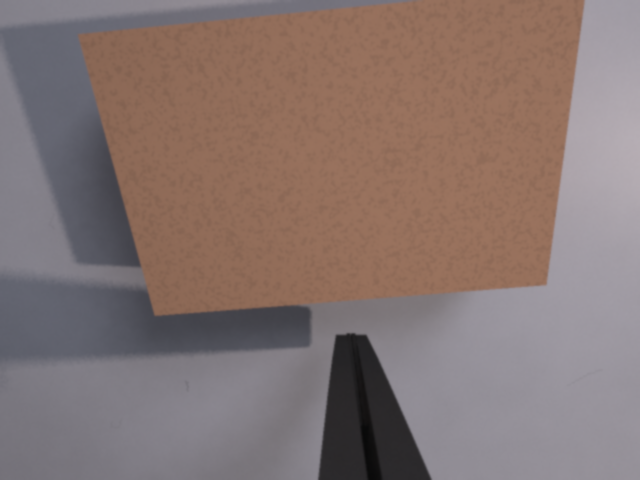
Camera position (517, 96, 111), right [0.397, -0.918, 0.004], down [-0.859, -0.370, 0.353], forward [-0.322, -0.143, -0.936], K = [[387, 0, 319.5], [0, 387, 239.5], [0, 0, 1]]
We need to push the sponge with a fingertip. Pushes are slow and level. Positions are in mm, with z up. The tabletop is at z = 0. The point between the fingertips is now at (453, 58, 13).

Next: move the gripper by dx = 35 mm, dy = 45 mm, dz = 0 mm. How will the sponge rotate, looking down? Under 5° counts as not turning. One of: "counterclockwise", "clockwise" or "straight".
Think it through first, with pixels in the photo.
The push goes from (349, 353) to (248, 190).
In the photo, it goes mostly up.
The center of mass is at (336, 163).
The push's line passes left of the center of mass.
Pushing up, left of the center of mass, turns it clockwise.
Answer: clockwise

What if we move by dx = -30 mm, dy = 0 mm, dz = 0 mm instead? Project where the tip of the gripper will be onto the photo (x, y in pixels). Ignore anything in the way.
(311, 422)

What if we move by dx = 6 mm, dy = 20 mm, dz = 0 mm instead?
(297, 315)

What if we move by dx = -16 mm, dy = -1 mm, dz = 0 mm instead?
(330, 394)

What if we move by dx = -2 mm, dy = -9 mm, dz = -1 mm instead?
(372, 363)
